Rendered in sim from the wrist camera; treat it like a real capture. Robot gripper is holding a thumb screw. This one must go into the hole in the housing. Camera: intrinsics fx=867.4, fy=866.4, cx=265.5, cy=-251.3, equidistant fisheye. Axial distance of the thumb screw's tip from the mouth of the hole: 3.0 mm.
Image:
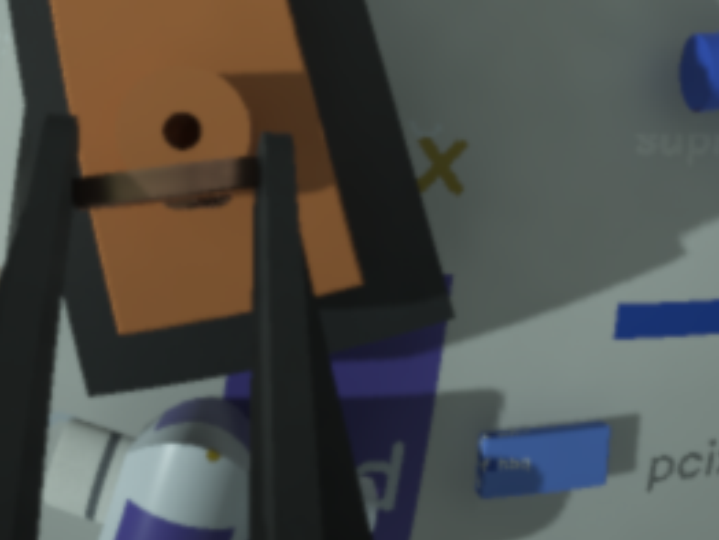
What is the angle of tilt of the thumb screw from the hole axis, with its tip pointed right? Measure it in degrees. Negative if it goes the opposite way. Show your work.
Tip at [216, 189]
30 mm back along its center line: [172, 186]
If it were straight, that would be at [190, 193]
The difference has a component of 18.2 px left
At about 10.03 px/mm, that's 18.2 / 10.03 = 1.8 mm
Its rear end leans asin(1.8 / 30) = 3° that way, so its tip points right
So: 3
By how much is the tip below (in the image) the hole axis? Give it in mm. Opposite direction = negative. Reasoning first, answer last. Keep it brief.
Tip at [216, 189], hole at [182, 131]
Gap along the axis ≈ 3.0 mm
Pushed straight in, it lands at [218, 189]
Its miss has a component of 57.6 px down in the image
Scale that way ≈ 7.07 px/mm
Offset = 57.6 / 7.07 = 8.1 mm
So: 8.1
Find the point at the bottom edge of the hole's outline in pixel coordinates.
[181, 150]
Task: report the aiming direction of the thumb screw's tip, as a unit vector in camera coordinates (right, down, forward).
[0.09, 0.49, 0.87]
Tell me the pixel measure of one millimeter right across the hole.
7.2
